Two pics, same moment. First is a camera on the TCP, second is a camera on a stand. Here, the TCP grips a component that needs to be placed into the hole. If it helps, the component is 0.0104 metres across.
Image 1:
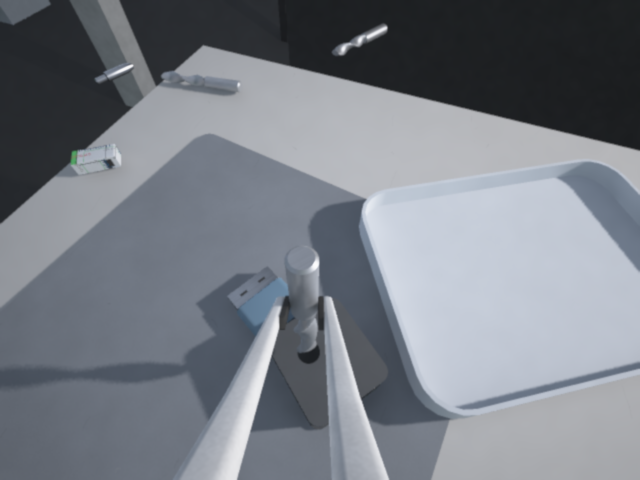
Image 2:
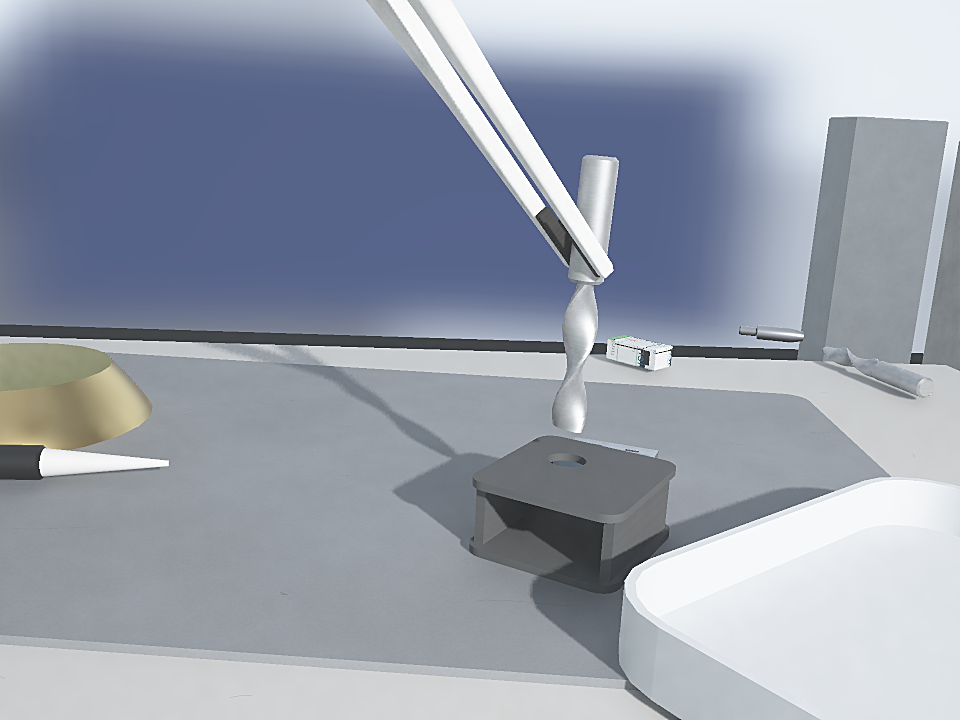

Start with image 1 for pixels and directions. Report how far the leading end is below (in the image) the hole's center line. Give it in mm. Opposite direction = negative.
0.1
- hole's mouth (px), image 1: x=308, y=351
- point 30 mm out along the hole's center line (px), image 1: x=307, y=334
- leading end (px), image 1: x=306, y=346
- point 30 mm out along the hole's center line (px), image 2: x=574, y=363

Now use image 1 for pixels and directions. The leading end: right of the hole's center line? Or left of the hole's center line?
left

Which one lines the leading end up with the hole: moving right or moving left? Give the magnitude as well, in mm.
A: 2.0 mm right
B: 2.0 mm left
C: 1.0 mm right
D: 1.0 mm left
C
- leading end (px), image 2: x=567, y=428
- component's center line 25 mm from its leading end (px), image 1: x=305, y=327
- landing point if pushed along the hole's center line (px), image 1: x=306, y=352
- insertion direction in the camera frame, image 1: [-0.01, 0.54, 0.84]
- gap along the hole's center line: 9.7 mm
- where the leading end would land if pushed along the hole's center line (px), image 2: x=564, y=458
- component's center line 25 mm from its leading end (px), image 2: x=577, y=346
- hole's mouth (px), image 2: x=566, y=459

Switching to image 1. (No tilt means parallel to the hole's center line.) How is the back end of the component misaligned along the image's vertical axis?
Tilted up
